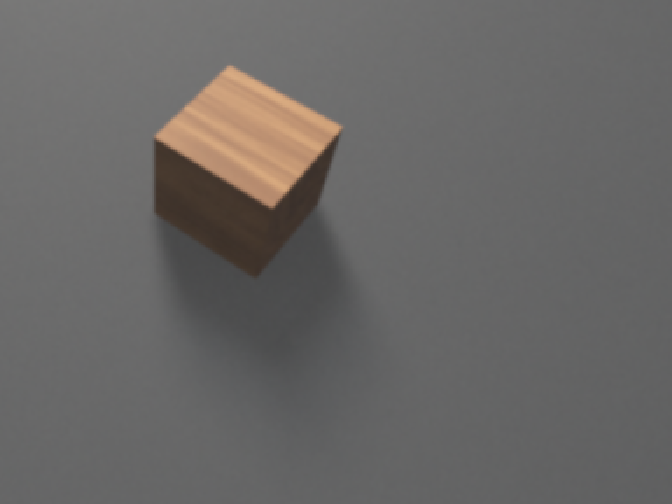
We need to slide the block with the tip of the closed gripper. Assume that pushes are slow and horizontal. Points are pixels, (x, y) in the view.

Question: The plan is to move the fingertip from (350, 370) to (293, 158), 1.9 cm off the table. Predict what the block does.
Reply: It slides, and turns counterclockwise by about 25° (seen from above).

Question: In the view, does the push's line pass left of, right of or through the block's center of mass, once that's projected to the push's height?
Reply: Right of it
